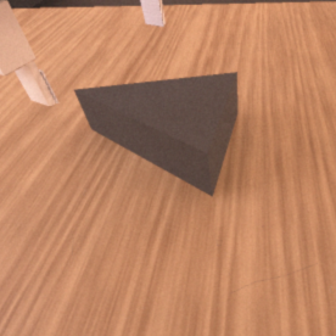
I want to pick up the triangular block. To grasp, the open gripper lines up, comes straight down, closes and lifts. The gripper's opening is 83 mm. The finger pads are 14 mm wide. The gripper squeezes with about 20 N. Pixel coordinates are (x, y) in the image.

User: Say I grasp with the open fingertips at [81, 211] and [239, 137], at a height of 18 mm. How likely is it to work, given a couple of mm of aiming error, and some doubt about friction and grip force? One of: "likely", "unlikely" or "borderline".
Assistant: borderline
